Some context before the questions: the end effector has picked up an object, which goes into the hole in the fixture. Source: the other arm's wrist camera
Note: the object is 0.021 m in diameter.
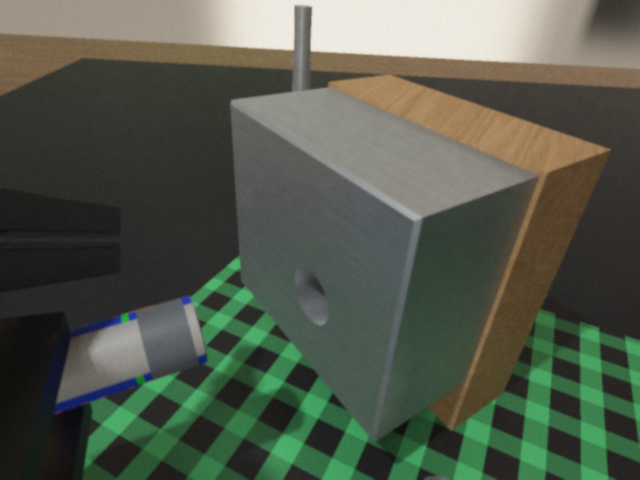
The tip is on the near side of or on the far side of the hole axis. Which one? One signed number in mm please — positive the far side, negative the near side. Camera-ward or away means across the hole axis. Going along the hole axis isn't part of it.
-3.7
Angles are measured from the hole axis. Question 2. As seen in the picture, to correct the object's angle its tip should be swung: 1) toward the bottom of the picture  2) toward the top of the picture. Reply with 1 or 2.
2
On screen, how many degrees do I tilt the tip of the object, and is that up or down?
4.5°, up
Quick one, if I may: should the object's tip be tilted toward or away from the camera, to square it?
Away
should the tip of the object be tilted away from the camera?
yes
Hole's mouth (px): (310, 296)
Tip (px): (199, 328)
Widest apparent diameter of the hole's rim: 61 px
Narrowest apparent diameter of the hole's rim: 27 px
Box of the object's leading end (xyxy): [189, 295, 208, 361]
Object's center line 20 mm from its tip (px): (129, 349)
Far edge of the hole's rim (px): (298, 300)
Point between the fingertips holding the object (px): (41, 367)
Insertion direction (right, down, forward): [0.82, -0.28, 0.50]
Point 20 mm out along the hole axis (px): (261, 316)
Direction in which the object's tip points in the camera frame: [0.90, -0.24, 0.35]
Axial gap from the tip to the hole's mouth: 41.0 mm
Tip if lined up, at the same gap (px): (201, 341)
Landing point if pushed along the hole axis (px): (310, 284)
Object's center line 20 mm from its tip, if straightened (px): (131, 354)
